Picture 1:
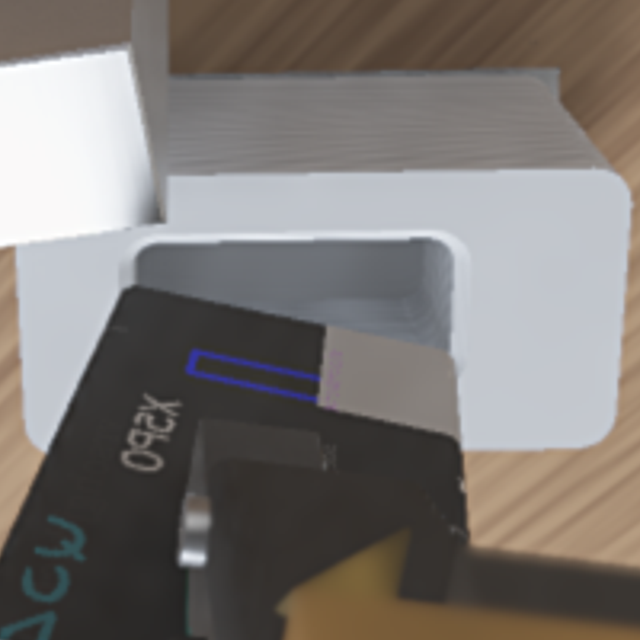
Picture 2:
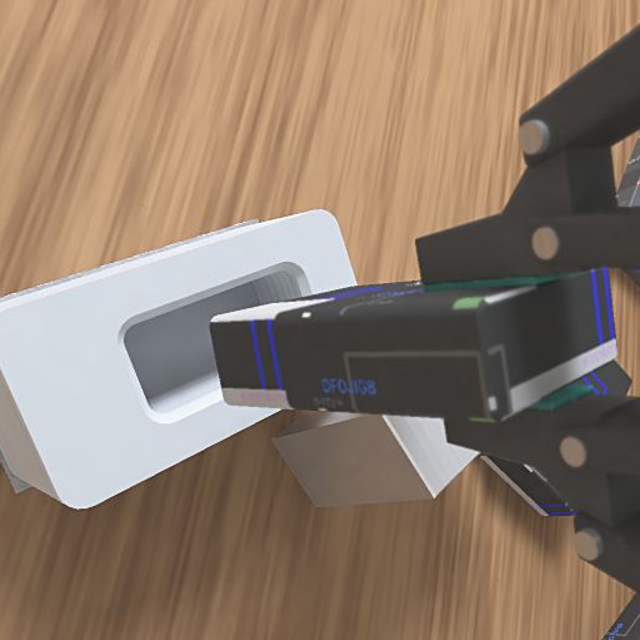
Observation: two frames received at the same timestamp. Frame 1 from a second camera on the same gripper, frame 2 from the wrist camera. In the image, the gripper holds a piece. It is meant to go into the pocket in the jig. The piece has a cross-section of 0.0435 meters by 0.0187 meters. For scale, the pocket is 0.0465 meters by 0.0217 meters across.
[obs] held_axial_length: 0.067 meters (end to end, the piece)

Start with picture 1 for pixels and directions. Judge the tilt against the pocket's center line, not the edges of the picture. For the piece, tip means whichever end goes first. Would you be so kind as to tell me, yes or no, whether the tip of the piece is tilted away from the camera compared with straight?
Yes

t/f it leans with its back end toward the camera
true

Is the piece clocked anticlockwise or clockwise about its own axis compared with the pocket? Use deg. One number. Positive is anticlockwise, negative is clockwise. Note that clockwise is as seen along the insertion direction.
-9

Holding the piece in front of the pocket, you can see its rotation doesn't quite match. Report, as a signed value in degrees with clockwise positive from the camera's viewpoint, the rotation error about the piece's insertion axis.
+9 degrees

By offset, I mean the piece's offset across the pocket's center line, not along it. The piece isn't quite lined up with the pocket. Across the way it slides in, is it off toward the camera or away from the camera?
toward

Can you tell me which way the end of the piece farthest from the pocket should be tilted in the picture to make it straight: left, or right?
Right

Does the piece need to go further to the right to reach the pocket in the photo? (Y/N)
Y

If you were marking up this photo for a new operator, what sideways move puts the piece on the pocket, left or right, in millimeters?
Right, 3.9 mm
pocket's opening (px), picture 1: (294, 314)
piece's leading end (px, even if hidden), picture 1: (275, 379)
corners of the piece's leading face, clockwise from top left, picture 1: (125, 285), (452, 354), (425, 474), (107, 404)
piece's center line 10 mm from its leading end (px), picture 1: (268, 420)
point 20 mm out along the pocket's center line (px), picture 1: (307, 389)
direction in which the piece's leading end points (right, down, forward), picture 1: [0.16, -0.22, 0.96]
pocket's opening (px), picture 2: (231, 337)
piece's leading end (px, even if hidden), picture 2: (296, 340)
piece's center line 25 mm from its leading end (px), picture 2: (377, 338)
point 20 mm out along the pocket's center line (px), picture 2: (273, 337)
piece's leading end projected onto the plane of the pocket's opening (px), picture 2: (250, 340)
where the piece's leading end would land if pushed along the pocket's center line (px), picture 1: (264, 300)

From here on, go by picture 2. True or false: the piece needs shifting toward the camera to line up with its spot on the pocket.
True

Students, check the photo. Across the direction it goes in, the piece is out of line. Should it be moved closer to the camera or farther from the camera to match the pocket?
Closer
